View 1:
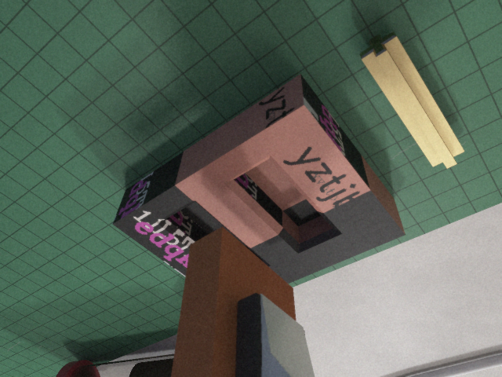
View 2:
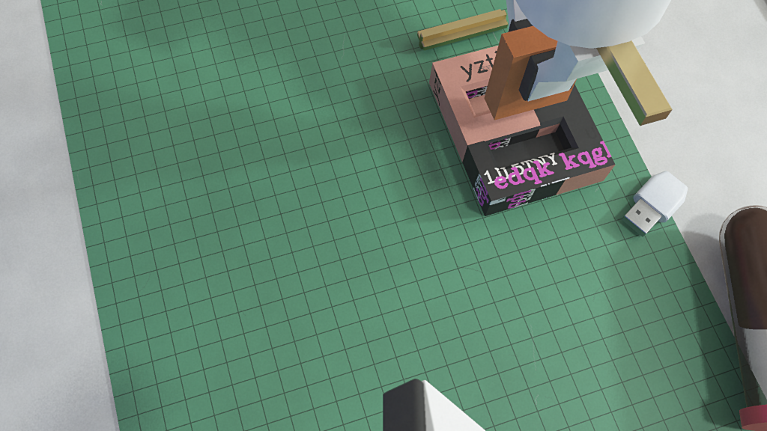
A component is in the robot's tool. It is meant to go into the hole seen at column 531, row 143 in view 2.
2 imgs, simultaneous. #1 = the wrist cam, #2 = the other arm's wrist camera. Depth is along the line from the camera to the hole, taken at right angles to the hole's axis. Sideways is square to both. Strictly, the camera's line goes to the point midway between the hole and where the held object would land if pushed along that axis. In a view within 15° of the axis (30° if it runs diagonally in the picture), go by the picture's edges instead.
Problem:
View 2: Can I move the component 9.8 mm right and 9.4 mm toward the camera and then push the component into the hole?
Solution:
Yes. It's already straight, so go ahead.
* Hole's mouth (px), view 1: (215, 245)
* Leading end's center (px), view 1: (244, 267)
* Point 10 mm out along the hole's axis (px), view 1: (212, 269)
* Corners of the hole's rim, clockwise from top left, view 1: (164, 223), (194, 206), (262, 264), (234, 277)
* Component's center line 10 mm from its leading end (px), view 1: (243, 295)
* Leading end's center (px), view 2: (525, 99)
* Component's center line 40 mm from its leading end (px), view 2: (547, 38)
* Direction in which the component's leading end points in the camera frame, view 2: [-0.03, 0.43, 0.90]
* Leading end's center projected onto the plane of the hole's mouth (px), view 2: (517, 118)
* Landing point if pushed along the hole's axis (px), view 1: (246, 227)

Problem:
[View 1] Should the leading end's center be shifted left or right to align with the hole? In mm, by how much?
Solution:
Left, 9.4 mm

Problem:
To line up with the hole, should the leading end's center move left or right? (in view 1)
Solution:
Left

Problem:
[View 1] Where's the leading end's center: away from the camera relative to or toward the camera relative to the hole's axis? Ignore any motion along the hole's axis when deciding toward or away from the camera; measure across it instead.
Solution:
Toward

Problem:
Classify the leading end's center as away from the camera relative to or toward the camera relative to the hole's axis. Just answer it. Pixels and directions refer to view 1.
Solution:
Toward
